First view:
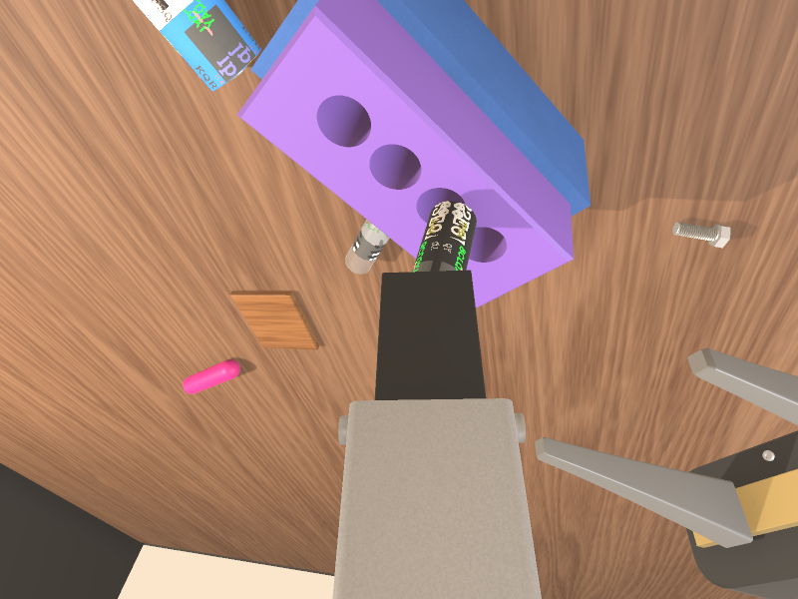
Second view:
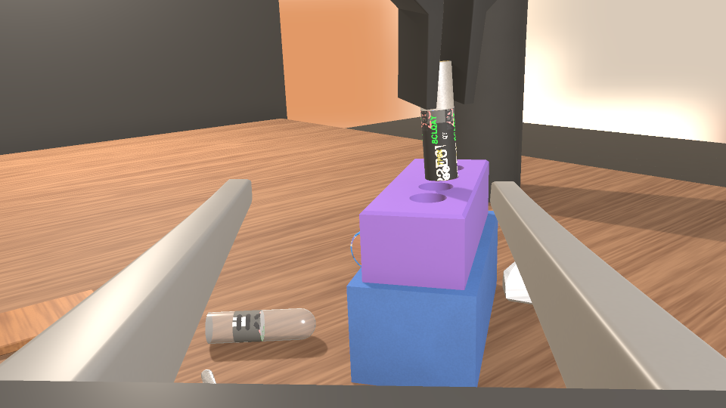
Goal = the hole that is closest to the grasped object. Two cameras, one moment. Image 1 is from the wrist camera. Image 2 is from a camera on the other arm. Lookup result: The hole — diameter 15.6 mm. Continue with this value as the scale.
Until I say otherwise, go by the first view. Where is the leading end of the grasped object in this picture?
(453, 219)
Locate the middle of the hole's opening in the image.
(441, 208)
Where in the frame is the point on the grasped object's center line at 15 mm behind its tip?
(444, 253)
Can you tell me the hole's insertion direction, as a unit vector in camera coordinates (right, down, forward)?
[0.19, -0.74, 0.64]
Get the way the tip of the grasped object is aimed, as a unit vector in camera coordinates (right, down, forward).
[0.25, -0.75, 0.61]
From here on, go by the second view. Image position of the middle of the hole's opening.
(435, 186)
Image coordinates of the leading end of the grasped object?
(441, 178)
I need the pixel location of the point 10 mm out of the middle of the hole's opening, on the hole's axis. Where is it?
(435, 164)
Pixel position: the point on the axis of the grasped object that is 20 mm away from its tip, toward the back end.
(438, 132)
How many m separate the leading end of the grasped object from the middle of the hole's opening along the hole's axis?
0.0047 m
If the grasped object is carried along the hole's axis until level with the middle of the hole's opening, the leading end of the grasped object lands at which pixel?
(441, 188)
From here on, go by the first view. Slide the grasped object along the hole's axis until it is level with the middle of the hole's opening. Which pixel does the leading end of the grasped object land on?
(454, 209)
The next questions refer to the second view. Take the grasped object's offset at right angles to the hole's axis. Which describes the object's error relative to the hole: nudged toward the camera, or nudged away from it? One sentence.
It's nudged toward the camera.
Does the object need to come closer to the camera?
No.
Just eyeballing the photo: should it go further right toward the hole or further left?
It should go further left.
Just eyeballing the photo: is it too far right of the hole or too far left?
It's too far right.
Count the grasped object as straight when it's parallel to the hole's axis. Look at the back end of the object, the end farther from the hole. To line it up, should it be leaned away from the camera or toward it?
Toward it
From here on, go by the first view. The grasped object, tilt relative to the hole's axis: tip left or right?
Right
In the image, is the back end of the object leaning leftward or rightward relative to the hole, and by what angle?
Leftward, 3°
